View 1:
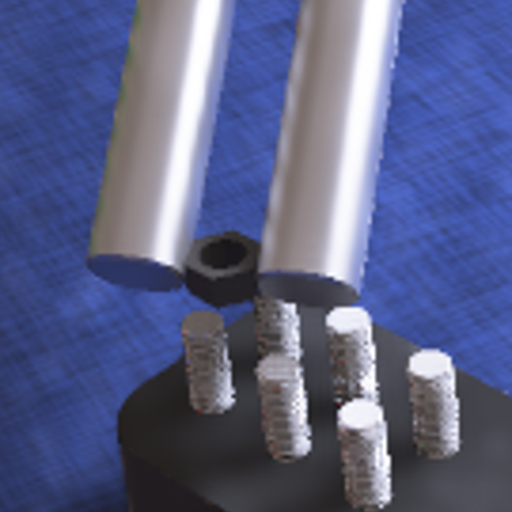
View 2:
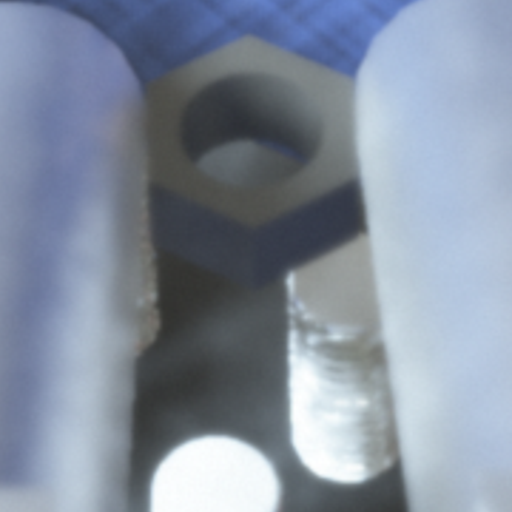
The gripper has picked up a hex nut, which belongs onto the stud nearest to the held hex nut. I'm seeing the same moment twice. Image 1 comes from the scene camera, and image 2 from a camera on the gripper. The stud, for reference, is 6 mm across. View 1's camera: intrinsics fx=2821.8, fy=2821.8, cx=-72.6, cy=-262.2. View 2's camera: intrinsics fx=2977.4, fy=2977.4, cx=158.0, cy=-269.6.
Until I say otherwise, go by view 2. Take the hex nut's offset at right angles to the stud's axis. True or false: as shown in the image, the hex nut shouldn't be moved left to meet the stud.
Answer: True
